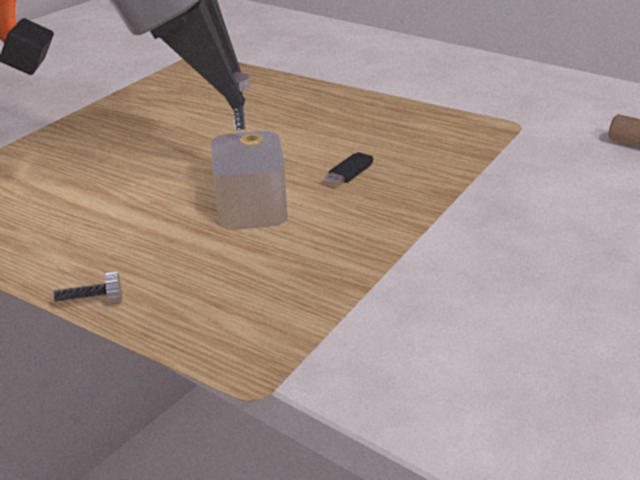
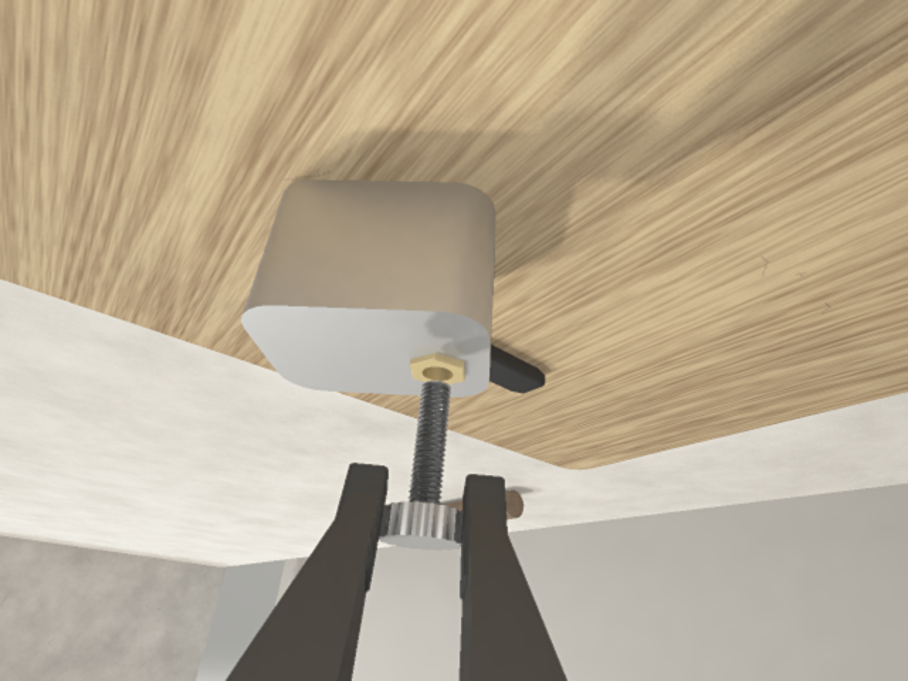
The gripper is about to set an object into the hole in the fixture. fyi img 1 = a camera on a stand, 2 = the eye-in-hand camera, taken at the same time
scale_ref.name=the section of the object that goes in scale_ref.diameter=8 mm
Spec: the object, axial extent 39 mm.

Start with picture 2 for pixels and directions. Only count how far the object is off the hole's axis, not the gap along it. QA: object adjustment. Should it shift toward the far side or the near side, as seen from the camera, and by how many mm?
Far side, 7.4 mm
